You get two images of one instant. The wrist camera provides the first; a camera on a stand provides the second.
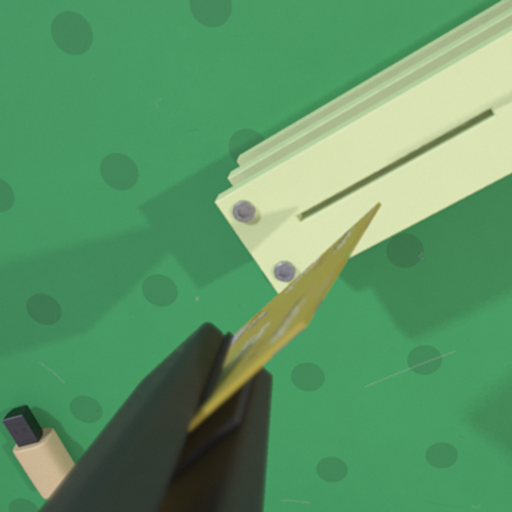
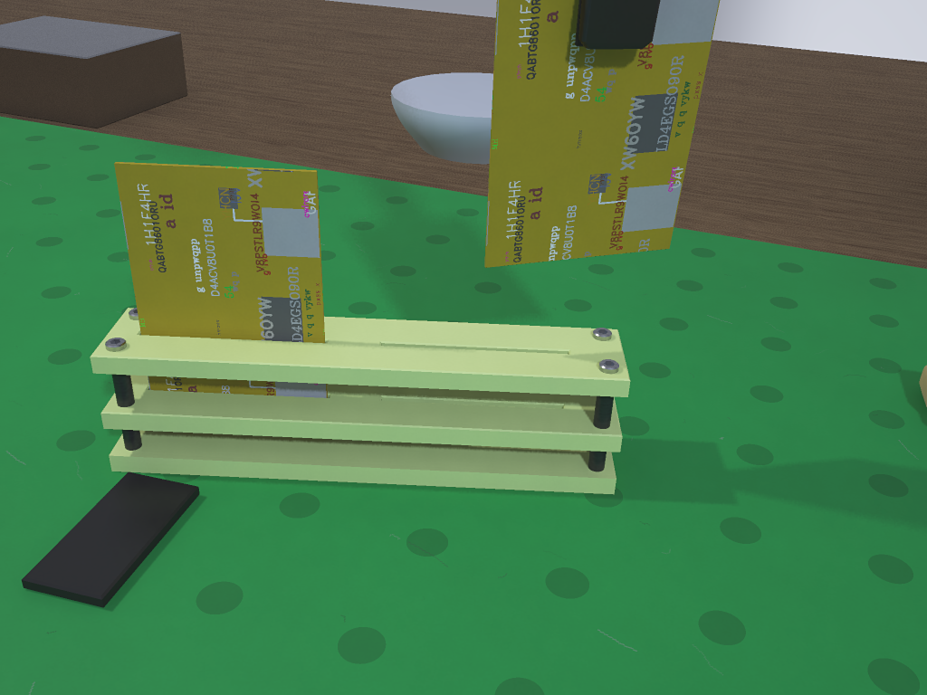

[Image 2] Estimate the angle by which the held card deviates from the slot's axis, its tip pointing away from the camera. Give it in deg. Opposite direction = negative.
11
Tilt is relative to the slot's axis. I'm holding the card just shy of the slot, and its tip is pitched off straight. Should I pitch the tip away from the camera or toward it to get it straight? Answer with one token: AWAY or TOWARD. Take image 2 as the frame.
TOWARD
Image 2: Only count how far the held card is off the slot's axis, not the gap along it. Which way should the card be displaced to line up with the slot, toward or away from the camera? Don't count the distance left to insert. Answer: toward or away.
toward
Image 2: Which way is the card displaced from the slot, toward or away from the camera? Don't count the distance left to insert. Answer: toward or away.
away
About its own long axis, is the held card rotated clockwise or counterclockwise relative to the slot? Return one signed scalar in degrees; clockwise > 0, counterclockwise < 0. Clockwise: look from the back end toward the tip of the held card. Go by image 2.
-14
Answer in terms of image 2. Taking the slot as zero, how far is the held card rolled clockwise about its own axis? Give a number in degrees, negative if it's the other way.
-14
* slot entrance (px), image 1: (392, 168)
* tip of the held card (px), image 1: (294, 281)
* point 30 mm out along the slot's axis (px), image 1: (391, 211)
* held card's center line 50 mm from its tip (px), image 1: (236, 356)
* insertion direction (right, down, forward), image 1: [0.04, -0.50, 0.87]
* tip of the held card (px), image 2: (578, 257)
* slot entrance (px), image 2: (475, 347)
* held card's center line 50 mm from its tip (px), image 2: (599, 90)
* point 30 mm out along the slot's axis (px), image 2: (479, 253)
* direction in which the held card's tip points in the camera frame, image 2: [-0.02, 0.76, 0.65]
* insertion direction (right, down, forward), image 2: [-0.03, 0.87, 0.49]
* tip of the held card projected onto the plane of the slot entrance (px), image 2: (569, 344)
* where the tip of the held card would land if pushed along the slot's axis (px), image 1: (306, 234)
